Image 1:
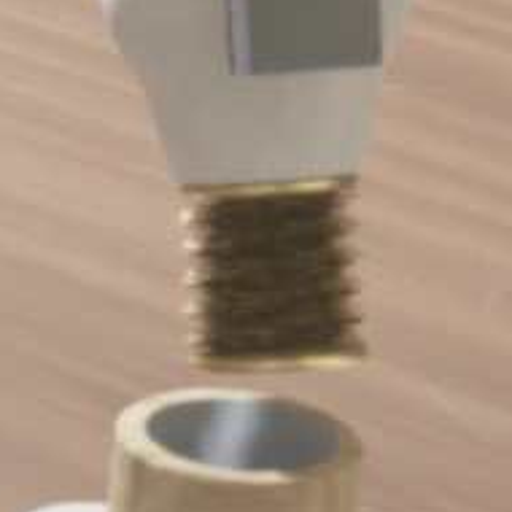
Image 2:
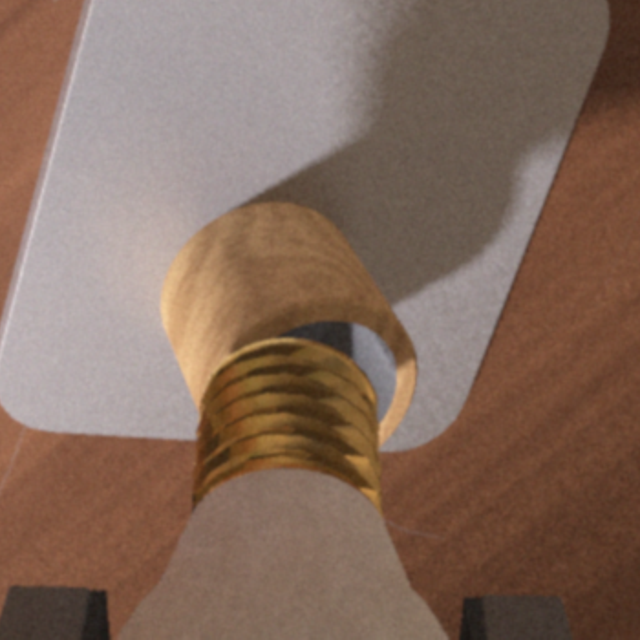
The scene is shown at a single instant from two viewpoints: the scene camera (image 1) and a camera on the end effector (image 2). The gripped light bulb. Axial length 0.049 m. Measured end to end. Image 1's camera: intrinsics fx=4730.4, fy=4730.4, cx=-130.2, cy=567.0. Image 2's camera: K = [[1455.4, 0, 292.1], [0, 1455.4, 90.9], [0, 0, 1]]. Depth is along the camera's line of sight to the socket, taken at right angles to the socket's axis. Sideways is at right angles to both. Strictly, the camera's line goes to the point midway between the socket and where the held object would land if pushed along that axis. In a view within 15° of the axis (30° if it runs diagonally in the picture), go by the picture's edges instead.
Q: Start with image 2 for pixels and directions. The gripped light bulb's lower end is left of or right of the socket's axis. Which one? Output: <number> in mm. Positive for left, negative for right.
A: 2.5

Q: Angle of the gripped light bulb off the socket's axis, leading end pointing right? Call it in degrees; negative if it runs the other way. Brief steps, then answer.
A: Leading end at [288, 401]
20 mm back along its center line: [285, 569]
If it were straight, that would be at [360, 545]
The difference has a component of 77.8 px left
At about 12.16 px/mm, that's 77.8 / 12.16 = 6.4 mm
Its rear end leans asin(6.4 / 20) = 19° that way, so its leading end points right
Answer: 19

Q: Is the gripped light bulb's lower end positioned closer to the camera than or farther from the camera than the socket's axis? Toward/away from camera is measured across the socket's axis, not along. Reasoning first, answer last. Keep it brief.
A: Image 2: leading end at [288, 401], socket at [314, 395]
Image 1: leading end at [279, 364], socket at [240, 434]
Let g be the gap along the axis, d the offset away from image 2's camera, and s the offset to the right in image 2
s ≈ -2.5 mm
In image 2 it looks -0.7 mm out along the axis: 0.66 g + 0.75 d + 0.01 s = -0.7
In image 1 it looks 6.7 mm out along the axis: 0.93 g - 0.23 d - 0.29 s = 6.7
Solving: g = 5.1 mm, d = -5.4 mm
Answer: Closer

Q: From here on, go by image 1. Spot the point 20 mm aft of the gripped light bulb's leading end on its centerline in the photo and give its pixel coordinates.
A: [266, 143]

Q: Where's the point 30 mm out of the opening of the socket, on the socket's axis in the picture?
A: [277, 118]

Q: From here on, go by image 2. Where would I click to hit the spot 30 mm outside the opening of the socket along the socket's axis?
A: [428, 612]

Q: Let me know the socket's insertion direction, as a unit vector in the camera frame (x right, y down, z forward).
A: [-0.30, -0.41, 0.86]

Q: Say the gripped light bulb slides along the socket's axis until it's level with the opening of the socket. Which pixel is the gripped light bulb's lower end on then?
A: [273, 370]

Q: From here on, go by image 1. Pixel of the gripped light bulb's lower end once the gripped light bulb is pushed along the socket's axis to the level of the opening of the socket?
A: [272, 416]

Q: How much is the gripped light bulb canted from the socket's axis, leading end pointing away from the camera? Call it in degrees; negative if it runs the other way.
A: -16

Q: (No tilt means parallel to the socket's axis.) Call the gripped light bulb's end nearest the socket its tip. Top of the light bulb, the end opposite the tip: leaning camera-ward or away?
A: Away

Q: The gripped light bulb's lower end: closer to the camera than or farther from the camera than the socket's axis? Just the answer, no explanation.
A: Farther

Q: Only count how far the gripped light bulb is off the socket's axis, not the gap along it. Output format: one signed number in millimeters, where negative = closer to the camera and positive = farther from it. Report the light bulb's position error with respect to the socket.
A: 5.2
